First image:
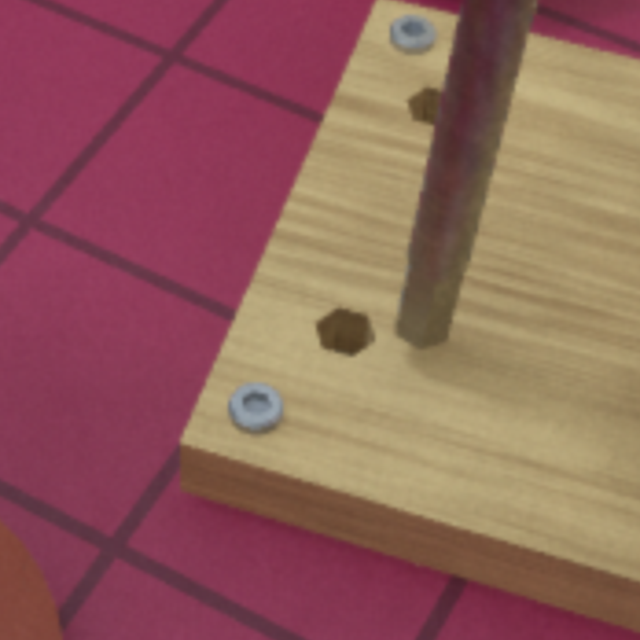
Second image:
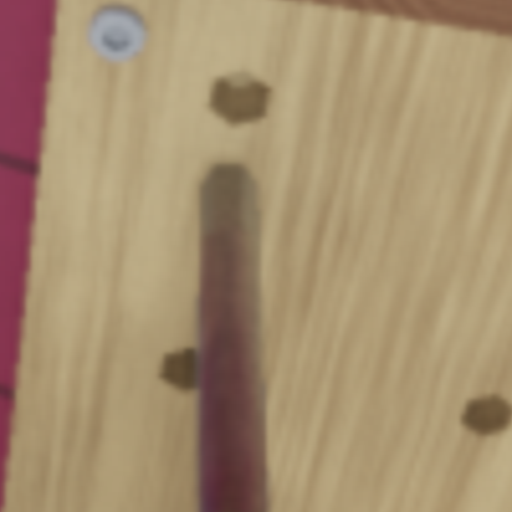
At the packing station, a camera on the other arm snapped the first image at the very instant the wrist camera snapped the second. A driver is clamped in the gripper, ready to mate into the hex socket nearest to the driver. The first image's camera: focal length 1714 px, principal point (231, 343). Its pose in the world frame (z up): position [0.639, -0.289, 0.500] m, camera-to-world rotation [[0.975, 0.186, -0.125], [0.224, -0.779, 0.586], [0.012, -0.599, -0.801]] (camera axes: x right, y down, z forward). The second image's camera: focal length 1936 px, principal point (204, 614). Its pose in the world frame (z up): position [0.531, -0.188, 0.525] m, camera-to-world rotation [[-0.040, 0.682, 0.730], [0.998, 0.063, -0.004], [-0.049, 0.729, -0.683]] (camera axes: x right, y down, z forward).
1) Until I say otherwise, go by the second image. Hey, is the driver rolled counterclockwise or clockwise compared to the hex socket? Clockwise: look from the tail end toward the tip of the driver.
Clockwise

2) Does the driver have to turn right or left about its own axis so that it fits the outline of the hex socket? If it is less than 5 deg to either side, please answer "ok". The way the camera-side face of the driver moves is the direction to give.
Left

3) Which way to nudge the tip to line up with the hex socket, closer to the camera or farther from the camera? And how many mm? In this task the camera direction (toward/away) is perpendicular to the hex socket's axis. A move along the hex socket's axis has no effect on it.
Closer, 7.1 mm

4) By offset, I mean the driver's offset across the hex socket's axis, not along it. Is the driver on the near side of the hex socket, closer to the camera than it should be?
No

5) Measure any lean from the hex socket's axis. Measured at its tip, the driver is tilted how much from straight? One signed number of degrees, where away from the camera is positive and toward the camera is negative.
-2°

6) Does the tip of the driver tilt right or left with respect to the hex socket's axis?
Left

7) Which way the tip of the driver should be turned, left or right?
It should be turned to the right.
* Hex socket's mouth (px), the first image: (345, 331)
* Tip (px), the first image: (421, 329)
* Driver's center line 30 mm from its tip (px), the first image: (477, 93)
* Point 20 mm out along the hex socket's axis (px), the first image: (360, 193)
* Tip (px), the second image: (228, 183)
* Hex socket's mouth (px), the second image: (239, 98)
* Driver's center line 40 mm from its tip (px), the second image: (232, 491)
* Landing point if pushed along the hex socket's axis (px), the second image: (230, 164)
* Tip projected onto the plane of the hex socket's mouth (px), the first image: (417, 349)

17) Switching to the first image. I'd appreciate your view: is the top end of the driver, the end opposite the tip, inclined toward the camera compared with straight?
No

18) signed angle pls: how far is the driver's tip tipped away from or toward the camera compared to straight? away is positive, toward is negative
-3°
